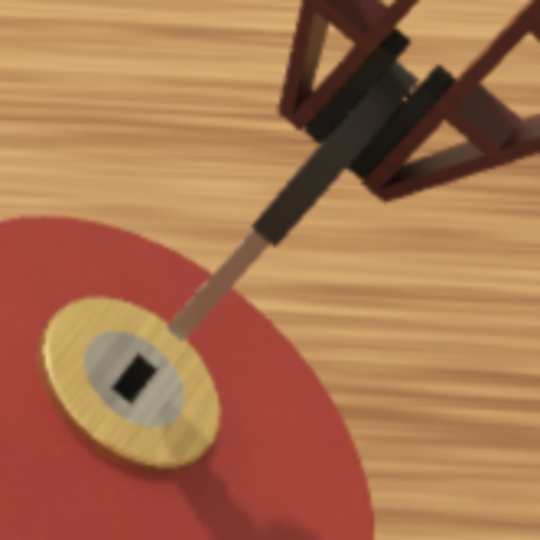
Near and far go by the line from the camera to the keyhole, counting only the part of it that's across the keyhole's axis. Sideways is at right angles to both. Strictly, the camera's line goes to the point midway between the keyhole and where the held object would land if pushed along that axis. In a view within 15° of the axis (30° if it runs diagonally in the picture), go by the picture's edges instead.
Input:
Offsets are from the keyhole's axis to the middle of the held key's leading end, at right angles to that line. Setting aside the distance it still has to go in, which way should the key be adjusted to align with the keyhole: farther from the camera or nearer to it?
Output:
Nearer
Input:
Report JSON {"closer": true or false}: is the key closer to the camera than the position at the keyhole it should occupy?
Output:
{"closer": false}
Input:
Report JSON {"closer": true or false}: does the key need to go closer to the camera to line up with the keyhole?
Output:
{"closer": true}
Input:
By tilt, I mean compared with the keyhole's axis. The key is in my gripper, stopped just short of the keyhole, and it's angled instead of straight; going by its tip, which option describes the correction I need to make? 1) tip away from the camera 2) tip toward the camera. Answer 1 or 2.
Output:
1
